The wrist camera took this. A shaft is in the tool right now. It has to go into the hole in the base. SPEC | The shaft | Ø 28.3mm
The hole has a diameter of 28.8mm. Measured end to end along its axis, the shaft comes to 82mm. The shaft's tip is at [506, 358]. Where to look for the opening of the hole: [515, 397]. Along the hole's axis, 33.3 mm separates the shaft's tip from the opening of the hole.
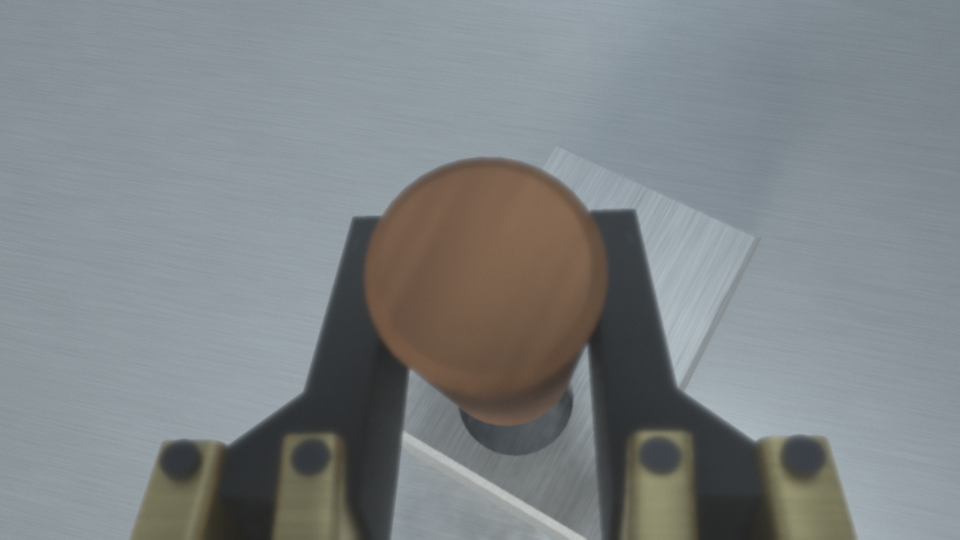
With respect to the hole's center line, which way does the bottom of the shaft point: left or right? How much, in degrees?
Left, 1.3°

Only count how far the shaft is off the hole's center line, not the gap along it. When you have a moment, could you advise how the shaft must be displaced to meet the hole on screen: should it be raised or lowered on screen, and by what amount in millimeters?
Lowered, 1.2 mm

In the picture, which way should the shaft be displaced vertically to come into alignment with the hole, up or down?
Down

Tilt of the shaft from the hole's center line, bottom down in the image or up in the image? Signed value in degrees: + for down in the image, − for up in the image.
-7.6

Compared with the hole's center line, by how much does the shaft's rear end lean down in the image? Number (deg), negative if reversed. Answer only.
7.6
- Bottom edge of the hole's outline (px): [516, 455]
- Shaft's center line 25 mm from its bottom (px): [502, 340]
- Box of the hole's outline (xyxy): [458, 341, 573, 455]
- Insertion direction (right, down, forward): [0.09, 0.35, 0.93]
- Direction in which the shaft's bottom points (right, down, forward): [0.07, 0.23, 0.97]
